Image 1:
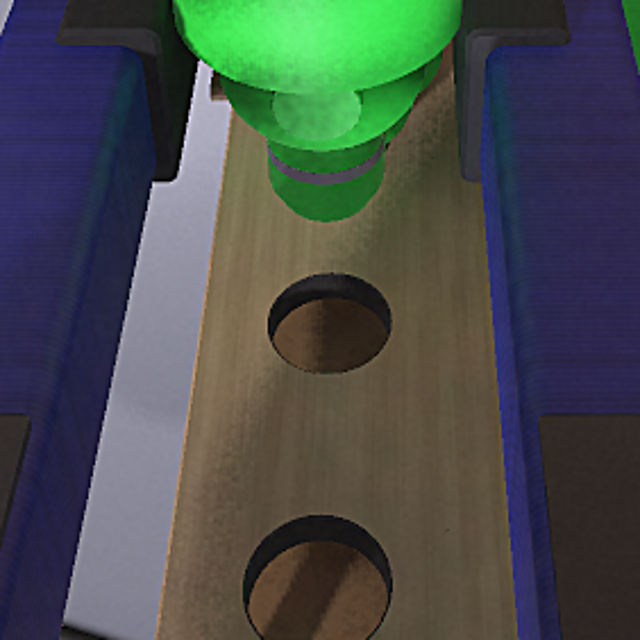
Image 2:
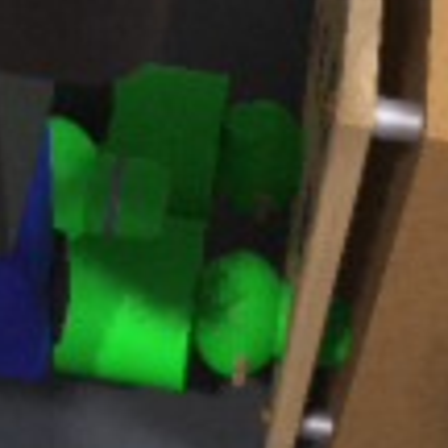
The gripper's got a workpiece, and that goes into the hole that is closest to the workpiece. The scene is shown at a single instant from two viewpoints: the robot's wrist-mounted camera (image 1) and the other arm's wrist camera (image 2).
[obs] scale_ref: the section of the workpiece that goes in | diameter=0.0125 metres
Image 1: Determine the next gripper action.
It's lined up and straight, so slide it straight in.
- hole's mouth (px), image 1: [329, 321]
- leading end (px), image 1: [327, 188]
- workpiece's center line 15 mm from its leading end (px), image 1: [323, 85]
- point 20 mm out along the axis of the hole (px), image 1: [324, 203]
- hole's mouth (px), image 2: [304, 224]
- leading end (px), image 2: [165, 203]
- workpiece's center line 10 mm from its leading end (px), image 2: [102, 193]
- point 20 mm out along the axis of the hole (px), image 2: [176, 204]
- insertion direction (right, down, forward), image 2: [0.99, 0.14, -0.09]
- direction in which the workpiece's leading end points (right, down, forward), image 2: [0.99, 0.14, -0.09]
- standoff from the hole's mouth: 21.7 mm
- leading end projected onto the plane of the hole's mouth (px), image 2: [303, 225]
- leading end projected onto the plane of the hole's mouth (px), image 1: [332, 317]
